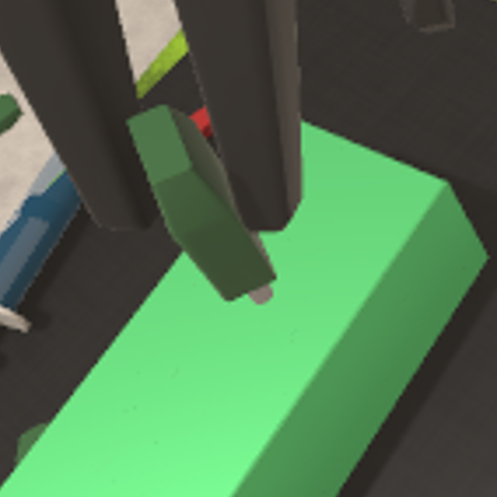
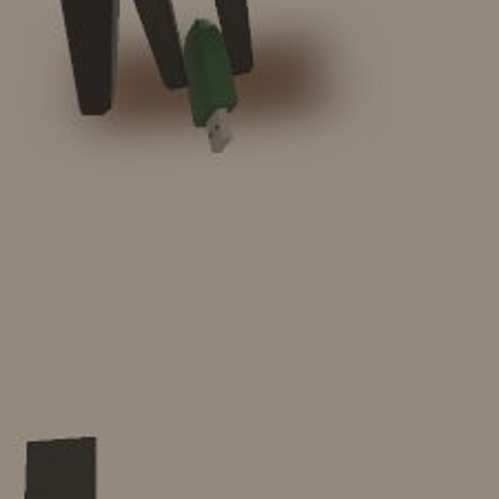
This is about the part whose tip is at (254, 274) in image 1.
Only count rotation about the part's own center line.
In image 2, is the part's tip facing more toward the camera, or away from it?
Toward
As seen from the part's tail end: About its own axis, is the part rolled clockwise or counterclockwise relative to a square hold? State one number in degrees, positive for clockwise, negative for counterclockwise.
-30
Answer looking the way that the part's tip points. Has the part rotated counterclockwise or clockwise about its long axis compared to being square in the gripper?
Counterclockwise
